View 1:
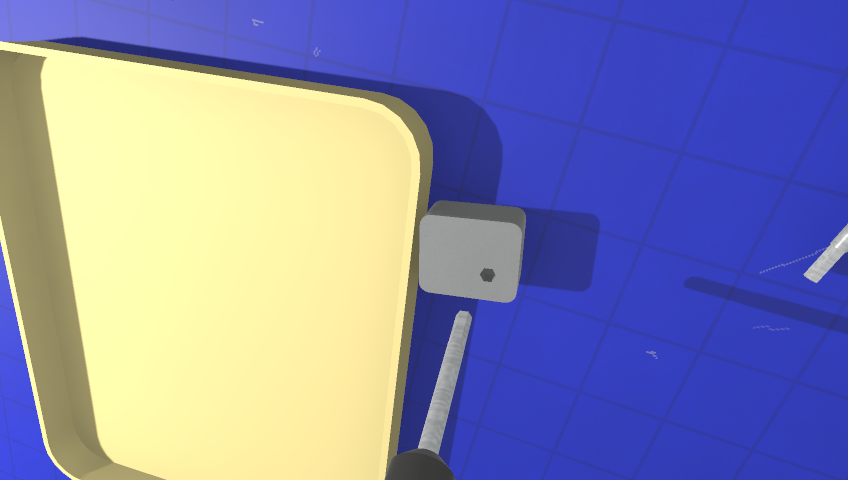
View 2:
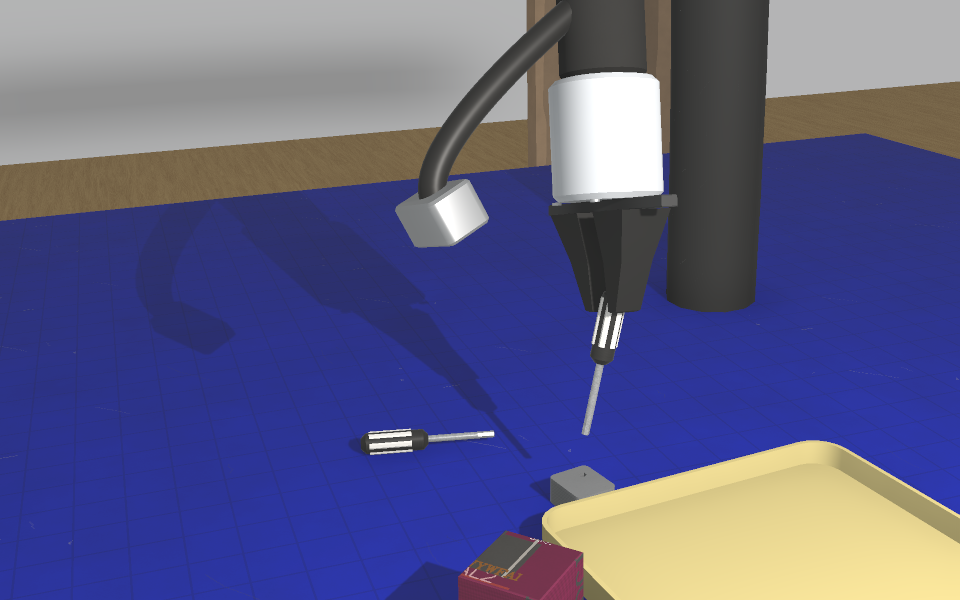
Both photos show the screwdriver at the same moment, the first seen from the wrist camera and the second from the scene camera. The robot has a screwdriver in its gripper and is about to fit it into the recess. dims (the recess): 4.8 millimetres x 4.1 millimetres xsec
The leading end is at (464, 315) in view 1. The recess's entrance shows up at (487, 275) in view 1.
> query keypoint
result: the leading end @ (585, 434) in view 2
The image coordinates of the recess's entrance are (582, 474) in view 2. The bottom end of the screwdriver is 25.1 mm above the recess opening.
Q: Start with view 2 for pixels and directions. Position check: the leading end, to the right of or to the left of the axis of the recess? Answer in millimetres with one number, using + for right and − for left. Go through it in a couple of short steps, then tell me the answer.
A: Leading end at (585, 434), recess at (582, 474)
Gap along the axis ≈ 25.1 mm
Pushed straight in, it lands at (584, 476)
Its miss has a component of 2.5 px right
Scale that way ≈ 1.86 px/mm
Offset = 2.5 / 1.86 = 1.3 mm
Answer: +1.3
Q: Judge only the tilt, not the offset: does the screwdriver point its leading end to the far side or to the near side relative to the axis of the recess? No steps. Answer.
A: Near side
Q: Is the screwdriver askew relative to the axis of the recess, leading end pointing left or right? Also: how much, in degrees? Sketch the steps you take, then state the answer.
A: Leading end at (585, 434)
50 mm back along its center line: (604, 344)
If it were straight, that would be at (585, 347)
The difference has a component of 18.6 px right
At about 1.94 px/mm, that's 18.6 / 1.94 = 9.6 mm
Its back end leans asin(9.6 / 50) = 11° that way, so its leading end points left
Answer: Left, 11°
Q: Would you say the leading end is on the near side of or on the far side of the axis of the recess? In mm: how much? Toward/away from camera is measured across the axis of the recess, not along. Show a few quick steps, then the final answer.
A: View 2: leading end at (585, 434), recess at (582, 474)
View 1: leading end at (464, 315), recess at (487, 275)
Let g be the gap along the axis, d the offset away from view 2's camera, and s the offset to the right in view 2
s ≈ 1.4 mm
In view 2 it looks 21.2 mm out along the axis: 0.88 g + 0.48 d = 21.2
In view 1 it looks -2.2 mm across the axis (right is positive): 0.93 d - 0.37 s = -2.2
Solving: g = 25.1 mm, d = -1.8 mm
Answer: Near side, 1.8 mm
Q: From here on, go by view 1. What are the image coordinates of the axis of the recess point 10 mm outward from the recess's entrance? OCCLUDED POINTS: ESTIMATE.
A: (482, 290)
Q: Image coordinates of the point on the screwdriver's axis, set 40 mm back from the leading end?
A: (425, 459)
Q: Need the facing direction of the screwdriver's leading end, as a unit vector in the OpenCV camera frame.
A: [0.25, -0.57, 0.78]
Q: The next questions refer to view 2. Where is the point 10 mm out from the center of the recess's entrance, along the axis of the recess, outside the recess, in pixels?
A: (582, 458)
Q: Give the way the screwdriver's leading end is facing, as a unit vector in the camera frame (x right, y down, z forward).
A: [-0.18, 0.96, 0.21]
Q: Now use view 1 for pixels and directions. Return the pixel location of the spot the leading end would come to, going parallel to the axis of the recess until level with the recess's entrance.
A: (480, 274)
